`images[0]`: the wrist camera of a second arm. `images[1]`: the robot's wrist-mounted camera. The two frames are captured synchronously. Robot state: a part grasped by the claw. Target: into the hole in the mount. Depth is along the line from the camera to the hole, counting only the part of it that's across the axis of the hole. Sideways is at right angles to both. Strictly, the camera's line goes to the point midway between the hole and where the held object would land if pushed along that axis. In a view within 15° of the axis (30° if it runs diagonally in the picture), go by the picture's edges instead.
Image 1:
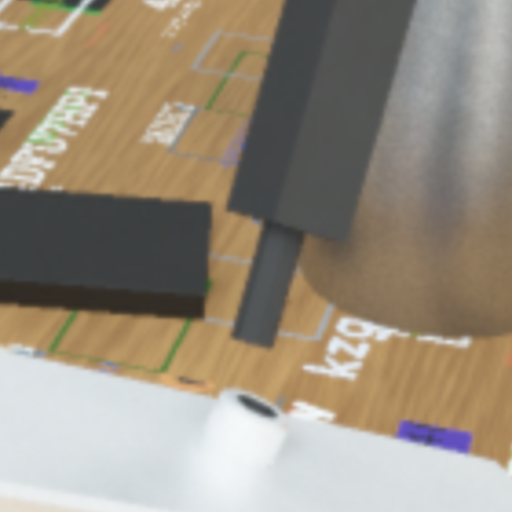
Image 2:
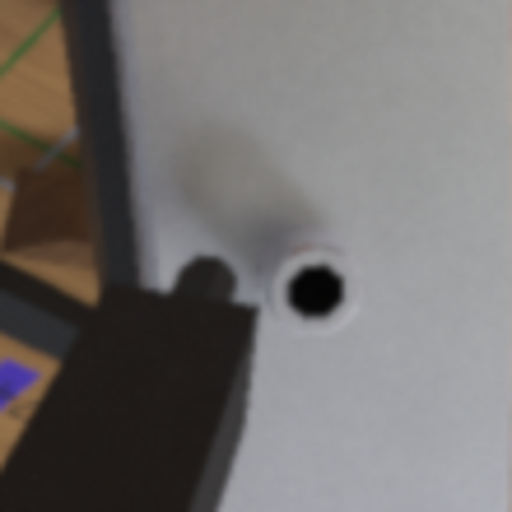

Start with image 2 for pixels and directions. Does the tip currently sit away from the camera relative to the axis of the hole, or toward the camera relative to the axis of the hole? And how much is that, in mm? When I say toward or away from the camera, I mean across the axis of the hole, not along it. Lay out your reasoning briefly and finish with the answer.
Image 2: tip at (208, 281), hole at (315, 291)
Image 1: tip at (251, 344), hole at (257, 406)
Let g be the gap along the axis, d the offset away from image 2's camera, and s the offset to the right in image 2
s ≈ -7.4 mm
In image 2 it looks -4.2 mm out along the axis: 0.42 g + 0.9 d + 0.06 s = -4.2
In image 1 it looks 5.7 mm out along the axis: 0.96 g - 0.24 d - 0.14 s = 5.7
Solving: g = 3.4 mm, d = -5.8 mm
Answer: Toward, 5.8 mm
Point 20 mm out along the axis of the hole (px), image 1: (345, 235)
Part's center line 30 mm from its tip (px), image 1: (329, 70)
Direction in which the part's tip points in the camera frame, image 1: [-0.27, 0.96, 0.08]
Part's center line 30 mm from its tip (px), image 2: (123, 480)
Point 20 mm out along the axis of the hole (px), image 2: (369, 406)
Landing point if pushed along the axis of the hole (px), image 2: (203, 265)
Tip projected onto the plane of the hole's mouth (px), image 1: (237, 371)
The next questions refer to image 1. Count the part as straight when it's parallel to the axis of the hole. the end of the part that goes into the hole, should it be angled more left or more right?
left
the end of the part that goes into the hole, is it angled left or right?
right
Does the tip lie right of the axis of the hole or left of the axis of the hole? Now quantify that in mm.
Left, 3.5 mm
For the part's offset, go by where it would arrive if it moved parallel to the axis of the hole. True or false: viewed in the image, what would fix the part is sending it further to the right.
True
